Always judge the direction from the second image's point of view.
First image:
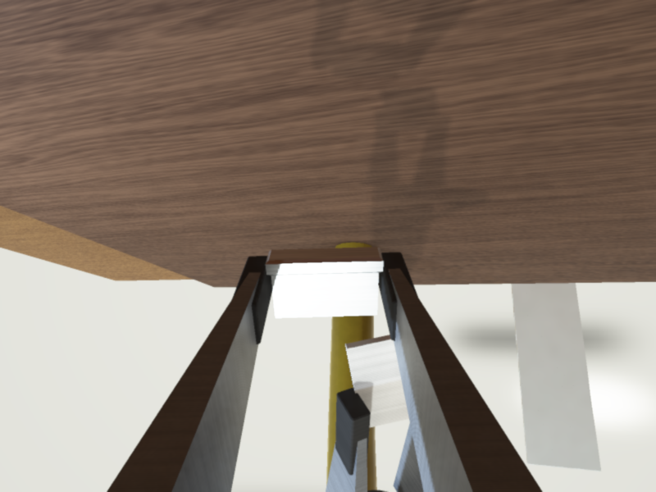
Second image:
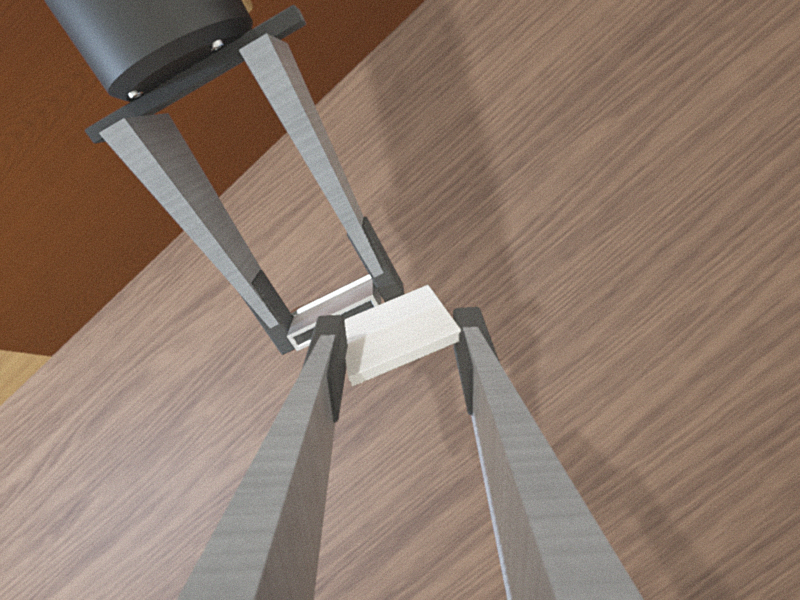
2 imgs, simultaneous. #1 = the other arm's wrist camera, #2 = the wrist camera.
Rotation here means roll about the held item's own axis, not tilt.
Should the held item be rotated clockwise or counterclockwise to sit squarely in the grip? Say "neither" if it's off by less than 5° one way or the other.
Clockwise

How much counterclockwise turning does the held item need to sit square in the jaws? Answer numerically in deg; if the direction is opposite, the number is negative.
-18
